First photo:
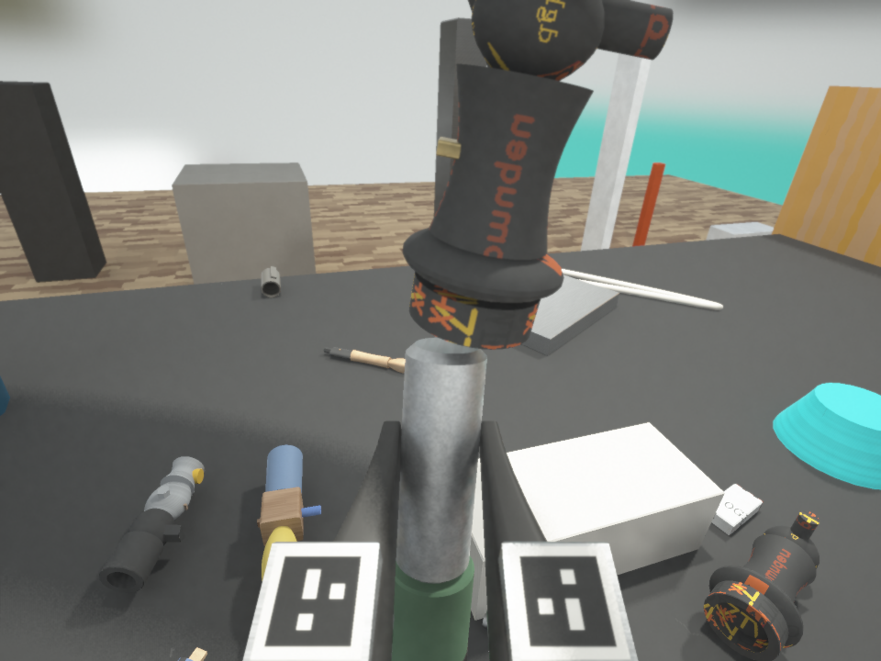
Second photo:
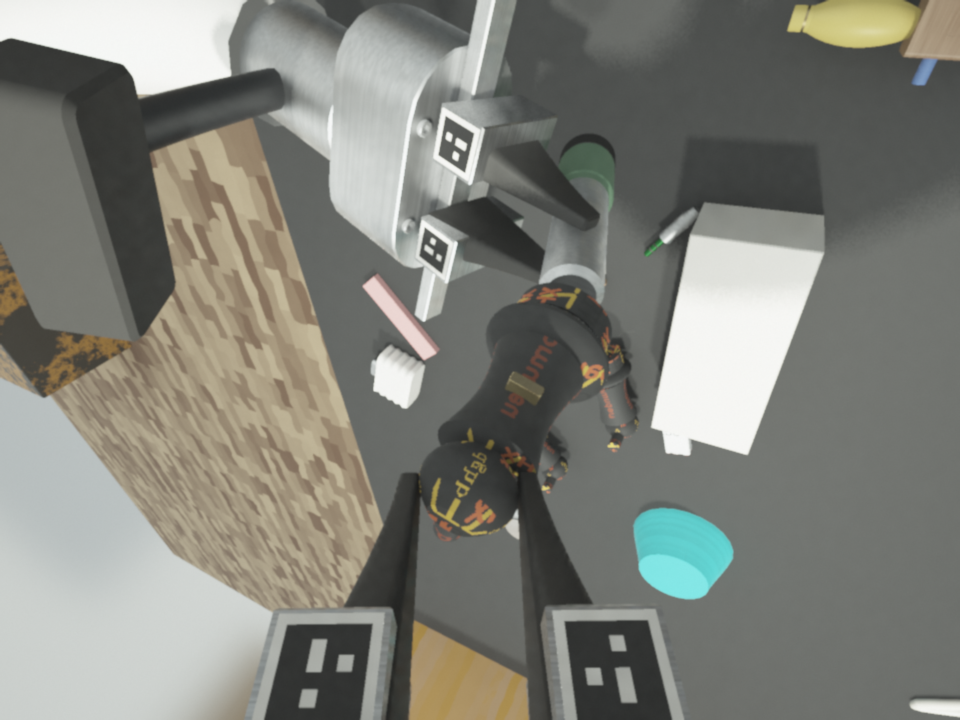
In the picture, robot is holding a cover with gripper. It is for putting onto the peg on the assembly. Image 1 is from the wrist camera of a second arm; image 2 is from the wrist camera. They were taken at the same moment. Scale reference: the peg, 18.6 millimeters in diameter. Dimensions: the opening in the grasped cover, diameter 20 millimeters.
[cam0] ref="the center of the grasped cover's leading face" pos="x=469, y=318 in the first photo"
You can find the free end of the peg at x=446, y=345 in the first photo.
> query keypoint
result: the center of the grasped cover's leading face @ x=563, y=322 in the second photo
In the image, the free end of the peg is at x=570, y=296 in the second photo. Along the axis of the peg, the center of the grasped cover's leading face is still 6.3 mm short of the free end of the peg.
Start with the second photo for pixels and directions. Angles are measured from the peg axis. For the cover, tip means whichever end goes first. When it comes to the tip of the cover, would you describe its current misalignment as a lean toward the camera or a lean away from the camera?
Toward
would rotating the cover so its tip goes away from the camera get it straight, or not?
yes
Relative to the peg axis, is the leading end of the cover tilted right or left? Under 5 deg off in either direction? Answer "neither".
right
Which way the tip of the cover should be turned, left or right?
It should be turned to the left.
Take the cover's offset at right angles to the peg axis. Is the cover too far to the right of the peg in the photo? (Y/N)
N
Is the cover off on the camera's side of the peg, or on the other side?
the other side
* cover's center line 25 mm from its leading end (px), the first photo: x=494, y=208
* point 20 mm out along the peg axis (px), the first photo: x=453, y=255
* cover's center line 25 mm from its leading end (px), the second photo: x=527, y=385
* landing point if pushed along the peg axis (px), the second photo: x=565, y=308
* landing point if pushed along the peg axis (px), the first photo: x=467, y=346
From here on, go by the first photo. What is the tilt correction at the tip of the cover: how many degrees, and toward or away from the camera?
14° toward the camera
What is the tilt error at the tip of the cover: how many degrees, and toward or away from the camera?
14° away from the camera
